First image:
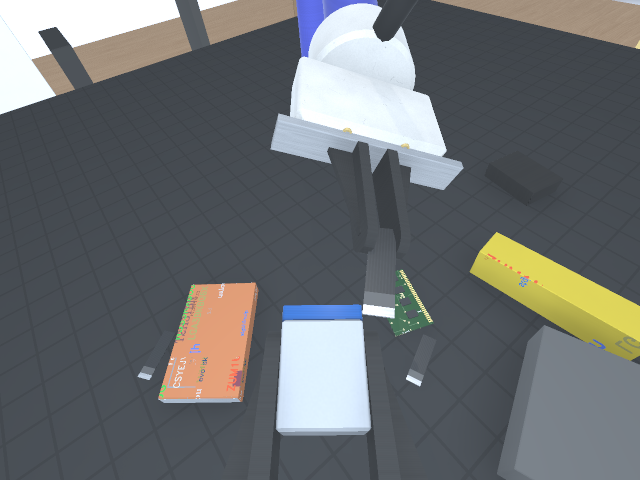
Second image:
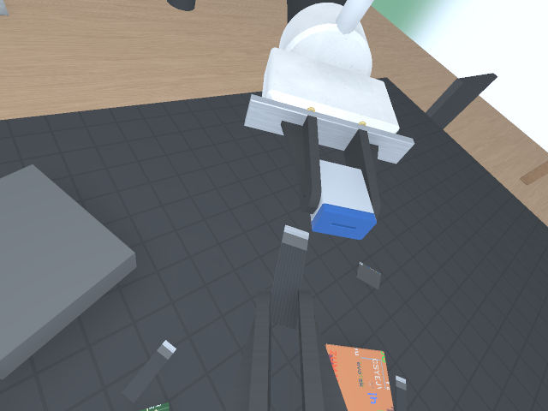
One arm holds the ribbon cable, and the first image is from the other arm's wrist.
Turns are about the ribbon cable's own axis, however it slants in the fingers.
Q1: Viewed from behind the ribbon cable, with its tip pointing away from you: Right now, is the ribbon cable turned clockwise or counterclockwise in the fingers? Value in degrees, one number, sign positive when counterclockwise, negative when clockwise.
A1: -19

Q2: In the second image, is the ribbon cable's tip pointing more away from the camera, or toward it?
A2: Away

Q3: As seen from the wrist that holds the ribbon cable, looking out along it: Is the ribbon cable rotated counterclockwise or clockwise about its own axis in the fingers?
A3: Clockwise

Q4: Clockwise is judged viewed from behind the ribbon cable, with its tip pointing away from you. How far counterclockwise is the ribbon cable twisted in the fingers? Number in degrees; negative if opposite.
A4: -19

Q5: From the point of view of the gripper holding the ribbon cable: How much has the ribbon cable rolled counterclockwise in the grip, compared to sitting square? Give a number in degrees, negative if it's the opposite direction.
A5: -19
